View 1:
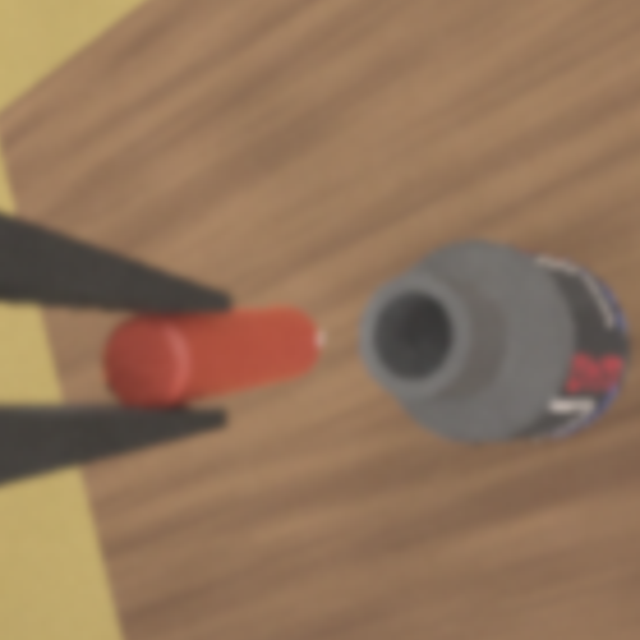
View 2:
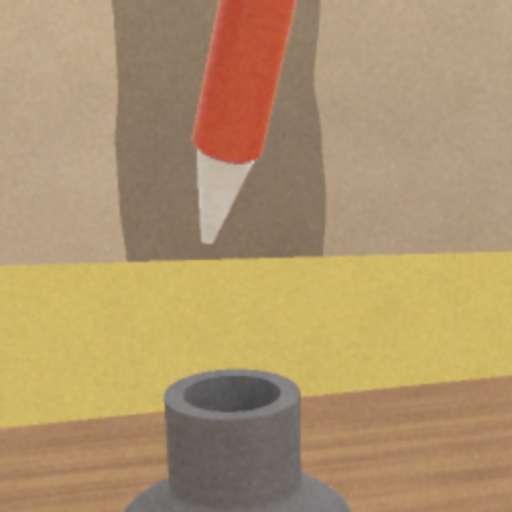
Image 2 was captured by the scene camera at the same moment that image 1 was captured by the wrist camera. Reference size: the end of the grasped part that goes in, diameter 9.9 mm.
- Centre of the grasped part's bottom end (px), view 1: (319, 338)
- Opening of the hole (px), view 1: (412, 335)
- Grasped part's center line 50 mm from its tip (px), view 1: (203, 354)
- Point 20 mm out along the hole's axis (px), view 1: (359, 330)
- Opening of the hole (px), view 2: (232, 393)
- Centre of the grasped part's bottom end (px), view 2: (206, 241)
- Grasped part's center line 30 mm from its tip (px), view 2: (242, 72)
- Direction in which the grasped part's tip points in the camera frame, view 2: [-0.21, 0.81, 0.54]
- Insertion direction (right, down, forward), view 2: [0.02, 0.90, 0.44]
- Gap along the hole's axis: 28.6 mm
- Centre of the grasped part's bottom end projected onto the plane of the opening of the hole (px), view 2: (213, 396)
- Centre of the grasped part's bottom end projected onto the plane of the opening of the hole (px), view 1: (398, 344)

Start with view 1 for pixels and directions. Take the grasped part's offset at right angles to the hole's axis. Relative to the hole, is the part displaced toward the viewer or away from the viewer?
Away from the viewer

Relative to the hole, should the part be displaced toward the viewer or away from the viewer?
Toward the viewer

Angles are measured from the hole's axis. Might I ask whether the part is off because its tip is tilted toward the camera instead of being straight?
No

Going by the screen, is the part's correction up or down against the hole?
The correction is up on the screen.

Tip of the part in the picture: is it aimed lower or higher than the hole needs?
higher
